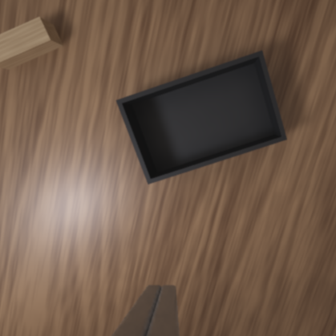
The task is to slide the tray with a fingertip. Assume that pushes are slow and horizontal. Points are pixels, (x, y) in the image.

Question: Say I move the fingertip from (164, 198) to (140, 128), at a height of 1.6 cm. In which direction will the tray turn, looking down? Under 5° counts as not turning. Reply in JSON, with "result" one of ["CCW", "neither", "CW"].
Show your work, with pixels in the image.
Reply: In the image, it goes mostly up.
The center of mass is at (203, 119).
The push's line passes left of the center of mass.
Pushing up, left of the center of mass, turns it clockwise.
Answer: {"result": "CW"}
